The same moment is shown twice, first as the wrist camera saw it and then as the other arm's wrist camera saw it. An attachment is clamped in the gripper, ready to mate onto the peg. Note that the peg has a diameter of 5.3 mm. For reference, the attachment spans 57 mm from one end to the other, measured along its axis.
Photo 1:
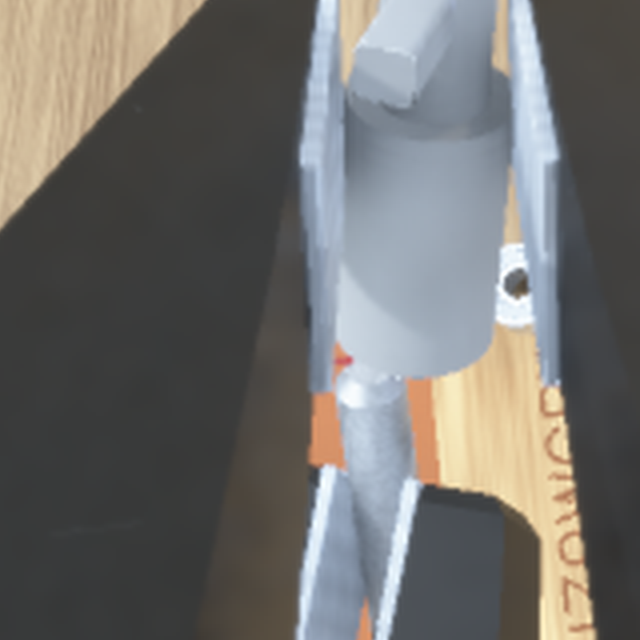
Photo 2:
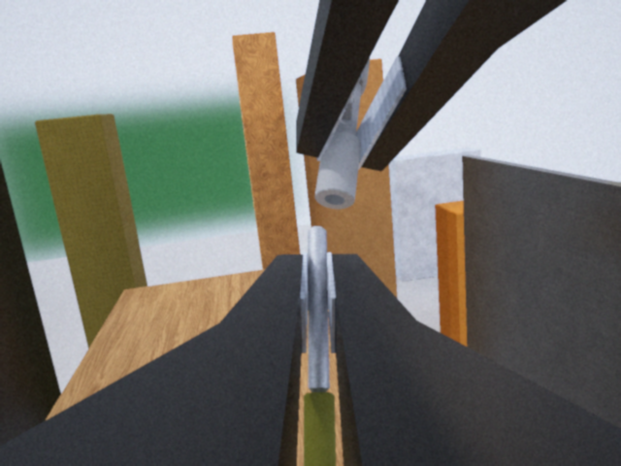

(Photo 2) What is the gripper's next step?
Swing the attachment's back end 8.1° left and 4.1° closer to the camera, pivoting on its leading end. Shift the attachment 5.1 mm left and 2.6 mm farther from the camera. Then guide it straight on.

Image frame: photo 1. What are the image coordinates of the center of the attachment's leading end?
(412, 327)

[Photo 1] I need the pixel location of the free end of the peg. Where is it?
(368, 371)

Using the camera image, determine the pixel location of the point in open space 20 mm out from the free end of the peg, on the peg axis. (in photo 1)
(337, 147)

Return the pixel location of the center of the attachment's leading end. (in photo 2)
(334, 199)

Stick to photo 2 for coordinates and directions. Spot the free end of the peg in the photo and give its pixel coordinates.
(316, 228)

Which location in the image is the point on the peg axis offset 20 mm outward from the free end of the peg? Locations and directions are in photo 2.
(316, 164)

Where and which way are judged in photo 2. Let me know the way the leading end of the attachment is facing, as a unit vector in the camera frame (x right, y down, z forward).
[-0.13, 0.89, -0.43]

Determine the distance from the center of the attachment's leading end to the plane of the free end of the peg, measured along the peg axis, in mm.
7.3 mm

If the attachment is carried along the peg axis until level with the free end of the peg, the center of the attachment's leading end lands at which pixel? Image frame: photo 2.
(335, 224)

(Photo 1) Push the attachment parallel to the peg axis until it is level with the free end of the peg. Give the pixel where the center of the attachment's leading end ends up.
(422, 407)

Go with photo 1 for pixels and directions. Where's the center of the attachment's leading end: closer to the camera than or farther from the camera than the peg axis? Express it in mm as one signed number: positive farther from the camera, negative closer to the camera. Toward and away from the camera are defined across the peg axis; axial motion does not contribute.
-4.5

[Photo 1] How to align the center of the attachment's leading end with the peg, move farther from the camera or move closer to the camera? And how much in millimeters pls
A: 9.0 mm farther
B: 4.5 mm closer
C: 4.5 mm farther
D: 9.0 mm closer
C
